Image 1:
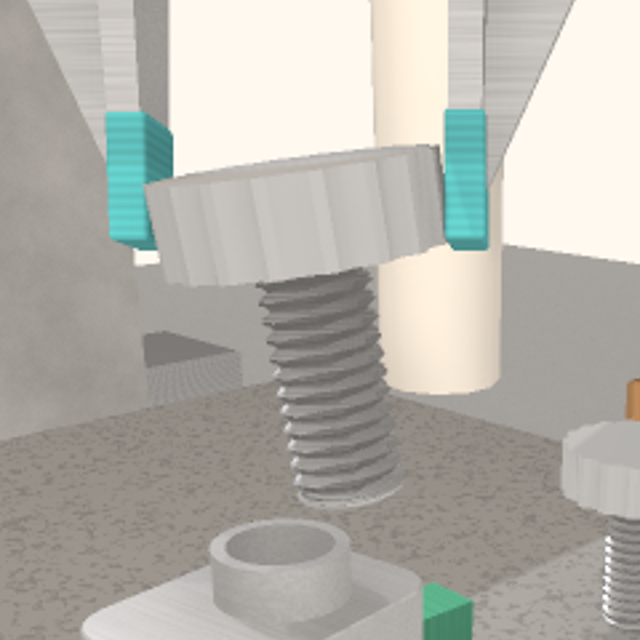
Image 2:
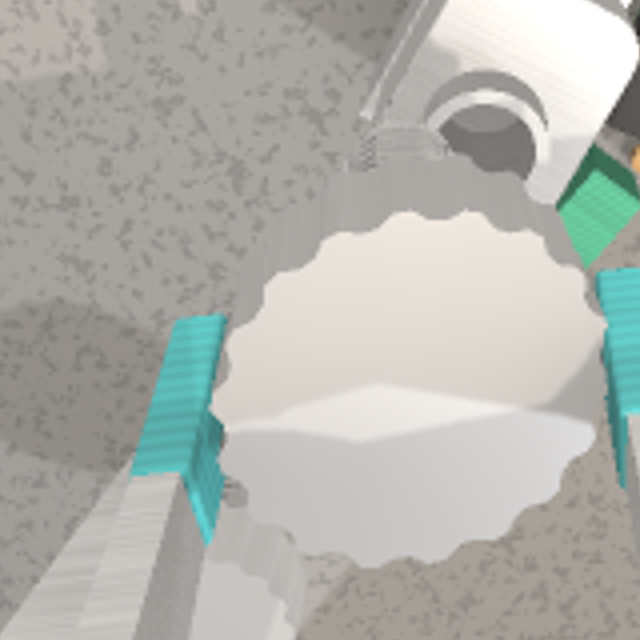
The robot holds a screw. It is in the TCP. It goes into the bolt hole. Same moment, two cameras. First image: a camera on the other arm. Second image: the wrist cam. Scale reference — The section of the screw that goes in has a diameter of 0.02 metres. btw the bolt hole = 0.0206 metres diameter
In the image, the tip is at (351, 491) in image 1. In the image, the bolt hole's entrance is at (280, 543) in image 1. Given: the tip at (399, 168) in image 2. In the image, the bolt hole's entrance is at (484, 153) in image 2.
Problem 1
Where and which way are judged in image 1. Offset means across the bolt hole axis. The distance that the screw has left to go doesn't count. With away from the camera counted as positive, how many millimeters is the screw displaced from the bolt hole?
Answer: -8.0 mm
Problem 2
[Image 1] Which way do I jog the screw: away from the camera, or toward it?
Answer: away
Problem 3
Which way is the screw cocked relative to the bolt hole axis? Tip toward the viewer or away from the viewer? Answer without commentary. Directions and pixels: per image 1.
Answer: toward
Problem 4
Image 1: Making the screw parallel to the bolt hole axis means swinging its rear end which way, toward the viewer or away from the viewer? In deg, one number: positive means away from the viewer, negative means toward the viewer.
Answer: -1.5
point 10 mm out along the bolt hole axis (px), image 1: (277, 494)
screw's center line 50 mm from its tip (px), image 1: (300, 206)
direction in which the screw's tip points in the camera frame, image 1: [0.12, 0.92, 0.37]
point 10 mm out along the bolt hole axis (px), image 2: (483, 179)
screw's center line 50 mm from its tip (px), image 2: (416, 356)
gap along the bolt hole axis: 12.9 mm
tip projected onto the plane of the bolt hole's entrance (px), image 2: (406, 135)
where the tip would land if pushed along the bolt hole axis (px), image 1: (353, 557)
